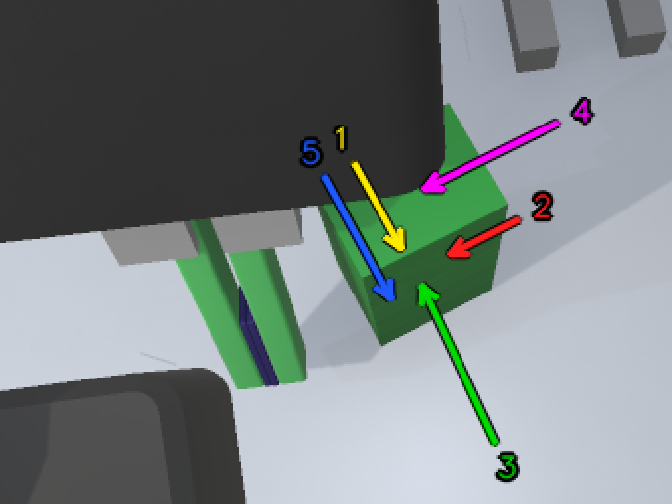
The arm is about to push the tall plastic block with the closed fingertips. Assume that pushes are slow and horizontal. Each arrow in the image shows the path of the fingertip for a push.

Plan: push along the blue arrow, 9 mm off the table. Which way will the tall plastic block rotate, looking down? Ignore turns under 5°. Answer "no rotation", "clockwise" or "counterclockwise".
counterclockwise
